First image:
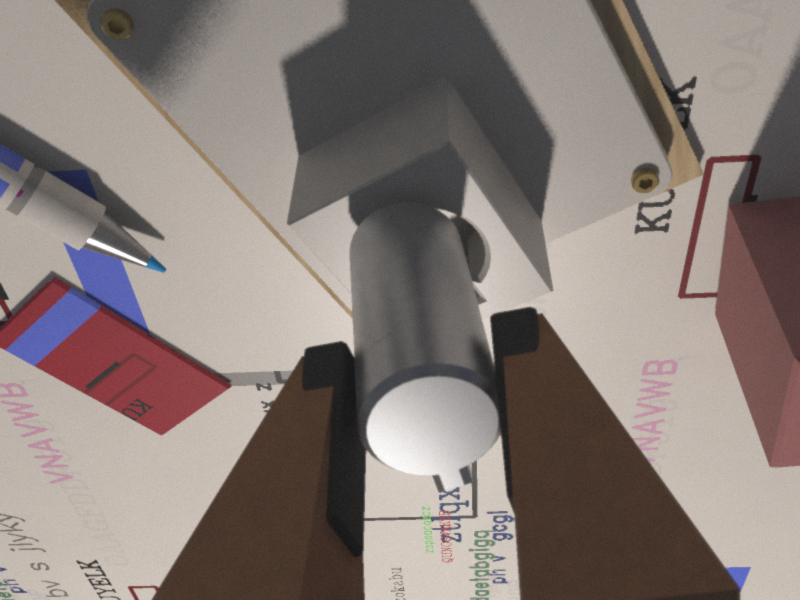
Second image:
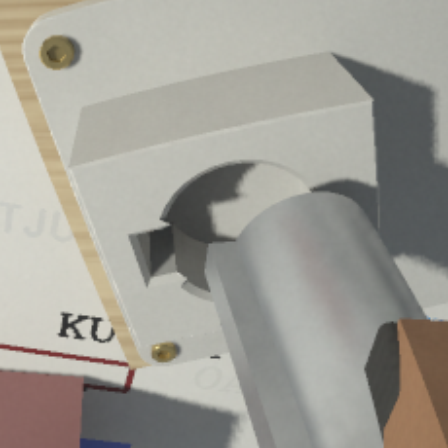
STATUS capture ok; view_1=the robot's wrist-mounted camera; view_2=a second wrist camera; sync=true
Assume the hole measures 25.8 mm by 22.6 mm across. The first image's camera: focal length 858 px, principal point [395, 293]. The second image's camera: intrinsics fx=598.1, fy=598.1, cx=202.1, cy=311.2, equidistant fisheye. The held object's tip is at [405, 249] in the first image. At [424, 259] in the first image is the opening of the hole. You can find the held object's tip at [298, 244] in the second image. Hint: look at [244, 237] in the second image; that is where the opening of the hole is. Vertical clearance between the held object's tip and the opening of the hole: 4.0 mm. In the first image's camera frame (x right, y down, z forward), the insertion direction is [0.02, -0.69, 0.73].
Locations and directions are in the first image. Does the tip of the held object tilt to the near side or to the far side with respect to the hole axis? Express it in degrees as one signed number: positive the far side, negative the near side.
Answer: 10
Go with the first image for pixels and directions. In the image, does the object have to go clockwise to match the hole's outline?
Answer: No.
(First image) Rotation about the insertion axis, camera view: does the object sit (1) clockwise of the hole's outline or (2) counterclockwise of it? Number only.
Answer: 1
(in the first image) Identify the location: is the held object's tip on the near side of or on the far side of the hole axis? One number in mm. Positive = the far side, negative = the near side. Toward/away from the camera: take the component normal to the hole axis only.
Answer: -6.0
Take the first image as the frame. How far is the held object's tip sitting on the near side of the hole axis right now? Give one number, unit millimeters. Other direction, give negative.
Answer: 6.0
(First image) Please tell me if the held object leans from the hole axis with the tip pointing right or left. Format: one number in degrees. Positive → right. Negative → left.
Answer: -5
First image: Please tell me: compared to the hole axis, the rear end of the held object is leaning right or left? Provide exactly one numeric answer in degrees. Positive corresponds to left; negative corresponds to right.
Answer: -5
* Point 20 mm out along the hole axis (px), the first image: [425, 338]
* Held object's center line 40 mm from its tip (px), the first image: [428, 397]
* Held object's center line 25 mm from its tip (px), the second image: [369, 397]
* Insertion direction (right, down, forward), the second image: [-0.09, -0.66, 0.75]
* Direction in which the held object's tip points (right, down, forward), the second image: [-0.22, -0.74, 0.63]
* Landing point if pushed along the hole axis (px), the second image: [292, 228]
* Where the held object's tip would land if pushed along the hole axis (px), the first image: [405, 234]
